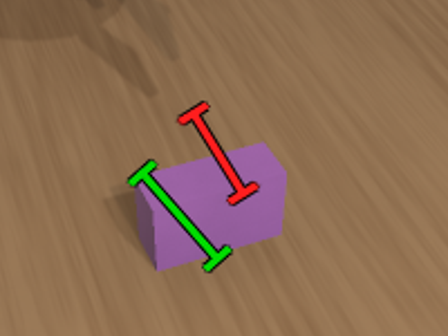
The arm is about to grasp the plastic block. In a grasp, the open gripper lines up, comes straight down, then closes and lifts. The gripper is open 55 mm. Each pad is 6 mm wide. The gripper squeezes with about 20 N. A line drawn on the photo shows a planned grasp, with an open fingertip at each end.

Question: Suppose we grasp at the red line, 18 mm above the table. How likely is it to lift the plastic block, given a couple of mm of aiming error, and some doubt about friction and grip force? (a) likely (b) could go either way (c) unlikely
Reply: c
